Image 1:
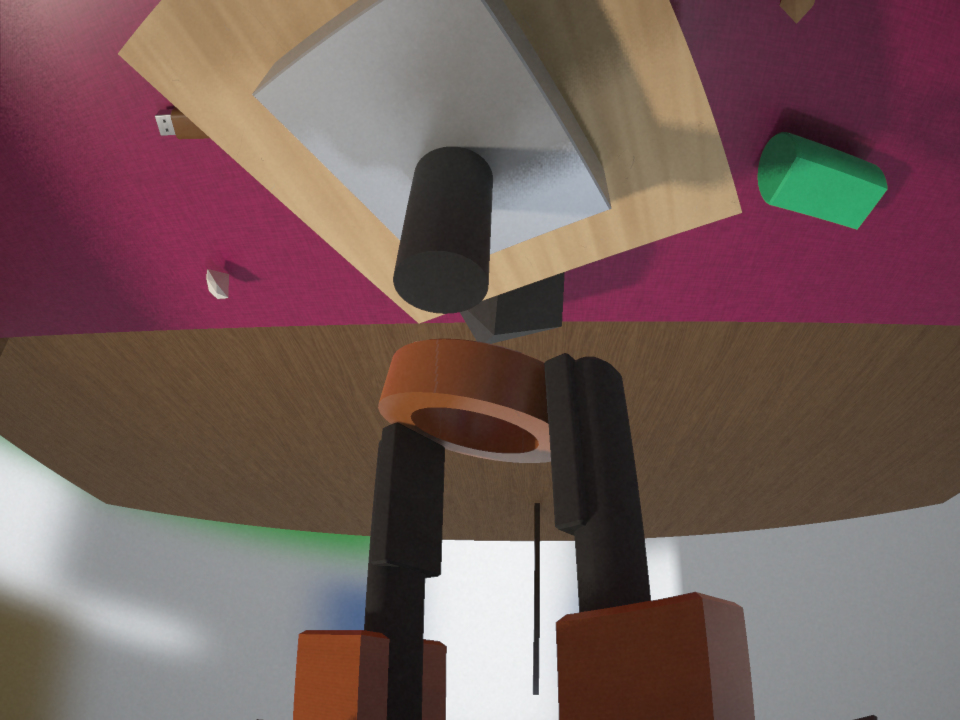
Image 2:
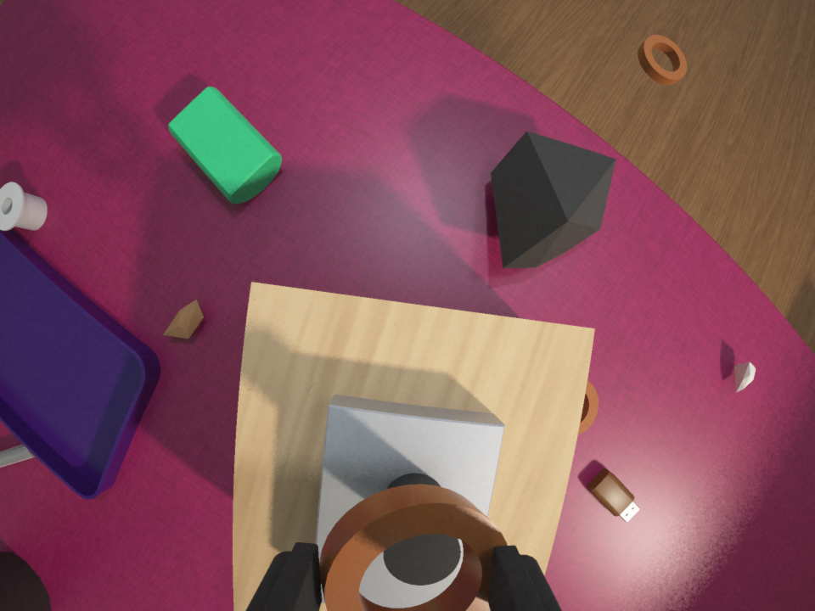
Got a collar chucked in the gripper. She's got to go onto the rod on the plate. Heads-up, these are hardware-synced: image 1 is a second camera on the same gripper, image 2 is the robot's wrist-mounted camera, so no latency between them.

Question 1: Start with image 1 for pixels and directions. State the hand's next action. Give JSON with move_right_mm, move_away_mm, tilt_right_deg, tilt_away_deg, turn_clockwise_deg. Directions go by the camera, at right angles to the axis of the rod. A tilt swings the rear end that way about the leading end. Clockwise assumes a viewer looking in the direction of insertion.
{"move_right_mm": -10.4, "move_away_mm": -4.6, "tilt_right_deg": 9, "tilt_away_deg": -9, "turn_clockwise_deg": 0}
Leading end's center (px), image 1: (485, 384)
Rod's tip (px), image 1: (440, 284)
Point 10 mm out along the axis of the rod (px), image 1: (436, 322)
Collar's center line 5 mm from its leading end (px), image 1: (479, 408)
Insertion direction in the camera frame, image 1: [0.03, -0.84, 0.55]
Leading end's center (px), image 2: (408, 562)
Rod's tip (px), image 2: (422, 555)
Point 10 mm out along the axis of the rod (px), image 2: (425, 575)
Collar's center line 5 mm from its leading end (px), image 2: (415, 575)
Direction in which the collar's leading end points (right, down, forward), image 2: [-0.28, 0.01, 0.96]
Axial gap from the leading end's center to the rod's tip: 21 mm
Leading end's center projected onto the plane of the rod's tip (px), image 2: (404, 520)
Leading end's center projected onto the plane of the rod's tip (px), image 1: (488, 301)
